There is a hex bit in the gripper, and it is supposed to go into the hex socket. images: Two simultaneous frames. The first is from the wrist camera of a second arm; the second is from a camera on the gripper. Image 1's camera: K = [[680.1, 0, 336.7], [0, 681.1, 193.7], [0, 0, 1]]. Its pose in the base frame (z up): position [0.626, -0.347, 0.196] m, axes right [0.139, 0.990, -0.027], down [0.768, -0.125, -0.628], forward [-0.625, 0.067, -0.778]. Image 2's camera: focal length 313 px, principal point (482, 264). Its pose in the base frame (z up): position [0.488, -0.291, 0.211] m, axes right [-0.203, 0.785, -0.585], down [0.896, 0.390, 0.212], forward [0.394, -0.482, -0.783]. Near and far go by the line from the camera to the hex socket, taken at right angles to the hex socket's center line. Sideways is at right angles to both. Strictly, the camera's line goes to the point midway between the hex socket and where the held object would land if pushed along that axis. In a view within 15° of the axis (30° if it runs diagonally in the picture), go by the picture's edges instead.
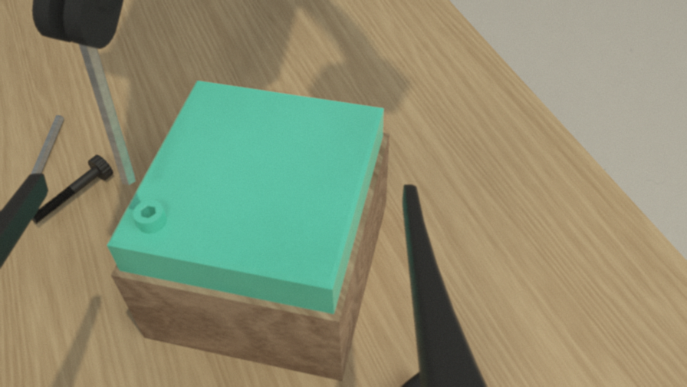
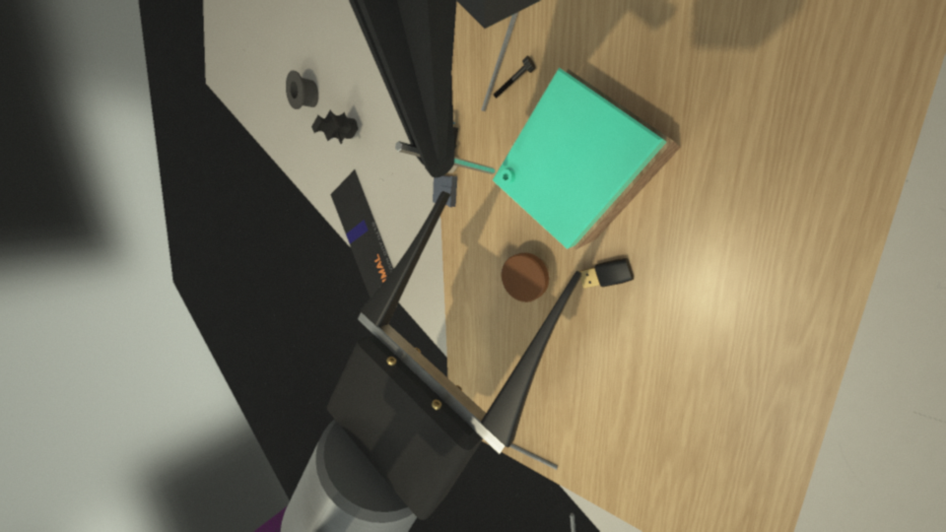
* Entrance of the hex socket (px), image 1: (148, 211)
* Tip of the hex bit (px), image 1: (128, 180)
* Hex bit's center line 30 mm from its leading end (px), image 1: (98, 81)
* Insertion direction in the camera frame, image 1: [0.03, 0.63, 0.78]
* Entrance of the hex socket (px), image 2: (505, 176)
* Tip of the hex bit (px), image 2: (492, 171)
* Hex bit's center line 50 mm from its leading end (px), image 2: (430, 154)
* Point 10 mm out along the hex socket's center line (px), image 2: (495, 176)
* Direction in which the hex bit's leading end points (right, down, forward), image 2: [0.53, -0.12, 0.84]
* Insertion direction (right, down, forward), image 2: [0.59, -0.21, 0.78]
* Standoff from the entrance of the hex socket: 10.3 mm
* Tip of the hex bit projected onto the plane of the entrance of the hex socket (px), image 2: (503, 171)
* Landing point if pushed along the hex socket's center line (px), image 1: (139, 205)
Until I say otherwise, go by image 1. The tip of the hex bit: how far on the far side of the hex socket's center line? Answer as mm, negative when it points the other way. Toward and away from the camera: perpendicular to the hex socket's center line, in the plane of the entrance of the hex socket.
2.9
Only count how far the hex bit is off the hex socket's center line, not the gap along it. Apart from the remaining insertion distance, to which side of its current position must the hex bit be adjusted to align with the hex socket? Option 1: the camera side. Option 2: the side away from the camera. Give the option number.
1
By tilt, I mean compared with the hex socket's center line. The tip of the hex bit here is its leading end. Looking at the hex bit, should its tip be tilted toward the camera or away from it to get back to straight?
away
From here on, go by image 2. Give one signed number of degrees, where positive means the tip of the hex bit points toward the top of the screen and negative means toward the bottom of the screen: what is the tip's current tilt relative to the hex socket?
-6
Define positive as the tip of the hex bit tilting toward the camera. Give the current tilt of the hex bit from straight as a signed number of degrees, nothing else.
-3
